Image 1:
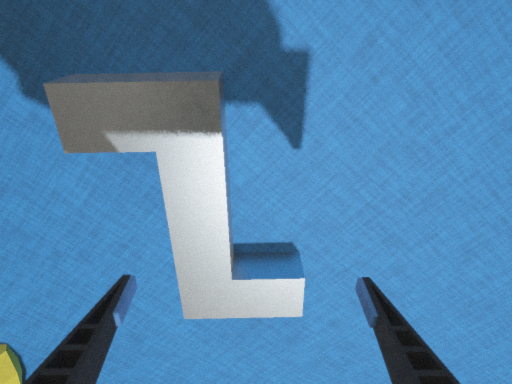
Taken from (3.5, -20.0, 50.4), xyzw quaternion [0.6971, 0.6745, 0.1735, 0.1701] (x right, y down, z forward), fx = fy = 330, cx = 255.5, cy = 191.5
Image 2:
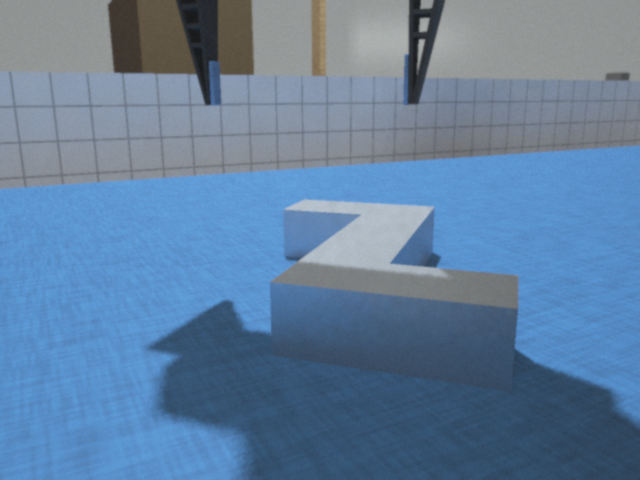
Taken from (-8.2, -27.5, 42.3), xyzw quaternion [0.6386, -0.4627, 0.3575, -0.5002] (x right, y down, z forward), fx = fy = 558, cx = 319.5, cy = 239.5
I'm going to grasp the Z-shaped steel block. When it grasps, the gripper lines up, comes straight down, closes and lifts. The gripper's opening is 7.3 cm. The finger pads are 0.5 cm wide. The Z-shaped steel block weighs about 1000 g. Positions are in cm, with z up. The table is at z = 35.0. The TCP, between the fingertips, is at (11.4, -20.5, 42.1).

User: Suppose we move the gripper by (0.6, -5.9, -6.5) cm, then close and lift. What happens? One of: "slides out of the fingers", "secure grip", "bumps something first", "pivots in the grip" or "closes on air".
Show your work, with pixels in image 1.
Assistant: Open fingertips: (61, 203) and (204, 205)
Their height above the table: 0.6 cm
Way in: a finger hits the Z-shaped steel block at (202, 219).
Answer: bumps something first

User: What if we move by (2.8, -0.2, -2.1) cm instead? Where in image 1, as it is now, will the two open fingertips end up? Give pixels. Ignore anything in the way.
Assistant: (160, 295) and (329, 297)

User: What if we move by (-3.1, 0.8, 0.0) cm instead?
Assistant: (141, 199) and (393, 203)

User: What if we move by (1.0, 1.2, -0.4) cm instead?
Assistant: (178, 294) and (382, 295)

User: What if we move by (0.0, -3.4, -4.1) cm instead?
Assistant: (88, 218) and (254, 220)

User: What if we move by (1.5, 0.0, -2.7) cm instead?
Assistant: (163, 263) and (334, 264)

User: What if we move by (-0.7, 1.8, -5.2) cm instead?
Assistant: (207, 187) and (365, 189)

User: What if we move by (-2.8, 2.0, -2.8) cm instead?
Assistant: (198, 167) and (396, 171)
